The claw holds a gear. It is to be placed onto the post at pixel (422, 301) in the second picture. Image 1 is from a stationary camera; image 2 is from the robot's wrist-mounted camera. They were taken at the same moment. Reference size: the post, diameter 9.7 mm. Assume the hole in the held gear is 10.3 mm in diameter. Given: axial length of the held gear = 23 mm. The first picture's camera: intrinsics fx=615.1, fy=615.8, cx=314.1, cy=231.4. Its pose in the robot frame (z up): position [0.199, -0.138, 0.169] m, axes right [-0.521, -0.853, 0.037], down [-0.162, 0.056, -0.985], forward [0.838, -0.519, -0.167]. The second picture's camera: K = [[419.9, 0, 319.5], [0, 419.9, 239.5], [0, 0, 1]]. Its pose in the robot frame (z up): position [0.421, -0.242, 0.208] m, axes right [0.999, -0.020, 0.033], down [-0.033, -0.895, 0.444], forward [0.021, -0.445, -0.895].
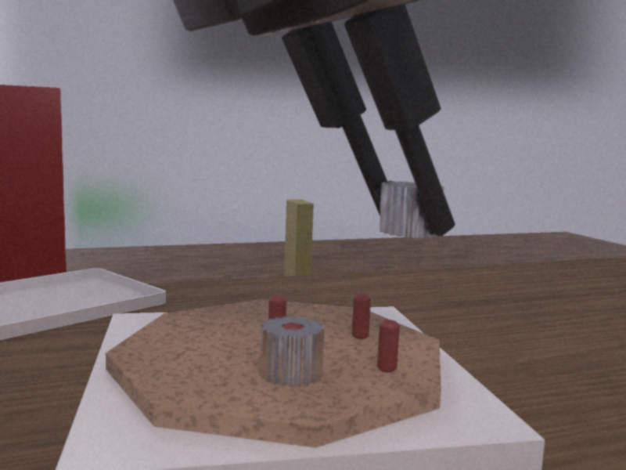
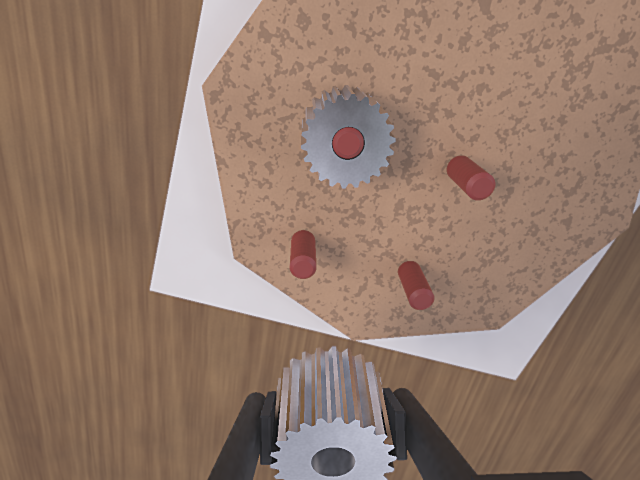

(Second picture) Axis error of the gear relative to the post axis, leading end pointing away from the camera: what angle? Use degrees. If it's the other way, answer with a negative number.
1

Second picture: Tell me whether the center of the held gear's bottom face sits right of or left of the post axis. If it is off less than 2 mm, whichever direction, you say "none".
left

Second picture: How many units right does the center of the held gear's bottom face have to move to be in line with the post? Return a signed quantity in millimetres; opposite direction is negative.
35.5

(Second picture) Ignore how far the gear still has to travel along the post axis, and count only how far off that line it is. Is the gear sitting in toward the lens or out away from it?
in

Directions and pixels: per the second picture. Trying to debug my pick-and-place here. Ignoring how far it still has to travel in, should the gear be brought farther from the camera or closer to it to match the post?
Farther
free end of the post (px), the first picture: [362, 295]
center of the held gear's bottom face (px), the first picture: [409, 232]
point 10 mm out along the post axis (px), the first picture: [363, 277]
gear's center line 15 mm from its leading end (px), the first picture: [411, 201]
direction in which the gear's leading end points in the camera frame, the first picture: [-0.04, 0.98, 0.18]
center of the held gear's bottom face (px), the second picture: [329, 387]
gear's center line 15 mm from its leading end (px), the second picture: [331, 432]
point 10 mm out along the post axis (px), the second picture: [429, 318]
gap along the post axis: 40.9 mm
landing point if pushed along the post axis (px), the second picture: [323, 303]
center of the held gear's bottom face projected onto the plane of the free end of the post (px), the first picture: [404, 313]
